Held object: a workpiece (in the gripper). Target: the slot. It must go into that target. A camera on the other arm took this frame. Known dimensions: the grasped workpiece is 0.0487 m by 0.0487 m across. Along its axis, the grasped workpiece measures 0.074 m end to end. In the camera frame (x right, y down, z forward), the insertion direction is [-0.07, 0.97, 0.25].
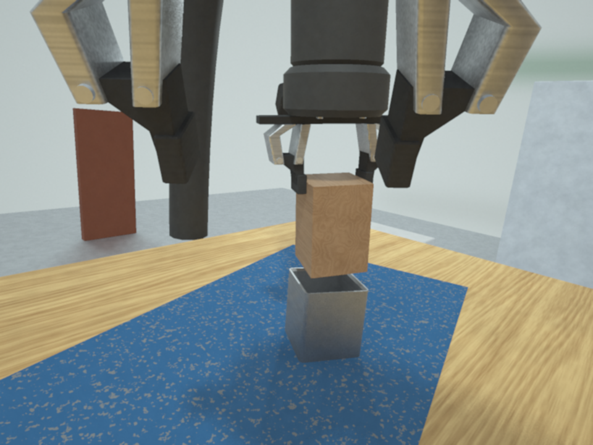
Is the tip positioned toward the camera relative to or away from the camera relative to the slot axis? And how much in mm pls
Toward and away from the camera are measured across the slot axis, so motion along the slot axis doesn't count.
Can't tell exactly from this view: probably between 5.0 mm toward and 5.0 mm away. I'd look again from closer, or from another side.
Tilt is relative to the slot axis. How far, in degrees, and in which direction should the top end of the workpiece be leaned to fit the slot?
3° to the right
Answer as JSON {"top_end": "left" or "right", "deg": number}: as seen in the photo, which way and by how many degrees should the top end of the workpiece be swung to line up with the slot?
{"top_end": "right", "deg": 3}
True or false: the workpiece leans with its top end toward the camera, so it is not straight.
True
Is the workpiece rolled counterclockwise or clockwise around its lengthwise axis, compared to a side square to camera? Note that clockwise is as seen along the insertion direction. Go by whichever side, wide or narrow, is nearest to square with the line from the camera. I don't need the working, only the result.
Counterclockwise
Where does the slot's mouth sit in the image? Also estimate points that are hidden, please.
[326, 278]
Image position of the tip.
[329, 263]
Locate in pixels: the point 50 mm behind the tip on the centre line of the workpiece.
[331, 207]
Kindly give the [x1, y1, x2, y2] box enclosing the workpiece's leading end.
[295, 250, 367, 278]
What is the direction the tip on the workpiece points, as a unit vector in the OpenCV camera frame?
[-0.01, 0.95, 0.31]
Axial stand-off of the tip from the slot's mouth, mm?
15.5 mm
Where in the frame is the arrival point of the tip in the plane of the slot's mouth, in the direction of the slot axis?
[327, 279]
